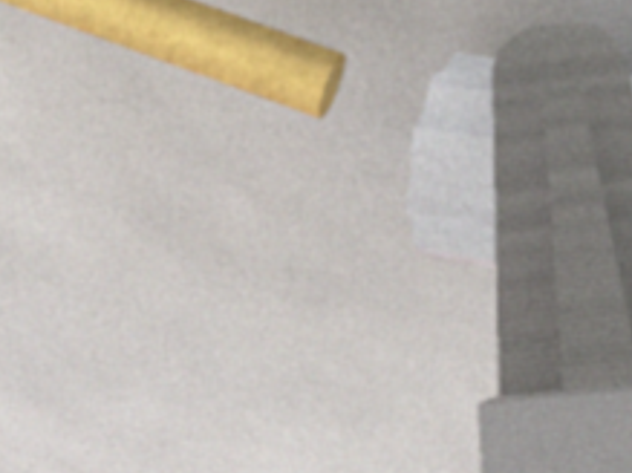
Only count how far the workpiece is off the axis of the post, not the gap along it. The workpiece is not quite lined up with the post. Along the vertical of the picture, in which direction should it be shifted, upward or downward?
Upward
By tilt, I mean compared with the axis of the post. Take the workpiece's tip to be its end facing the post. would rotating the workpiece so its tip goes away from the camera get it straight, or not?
no
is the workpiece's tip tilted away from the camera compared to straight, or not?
yes
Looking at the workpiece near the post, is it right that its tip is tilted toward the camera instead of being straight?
No
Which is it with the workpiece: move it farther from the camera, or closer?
Move it closer to the camera, 2.9 mm.
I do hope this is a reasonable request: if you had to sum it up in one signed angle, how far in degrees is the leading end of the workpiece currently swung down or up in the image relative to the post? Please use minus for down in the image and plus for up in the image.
-11°
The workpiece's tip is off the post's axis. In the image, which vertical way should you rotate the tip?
Up
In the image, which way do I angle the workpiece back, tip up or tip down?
Tip up
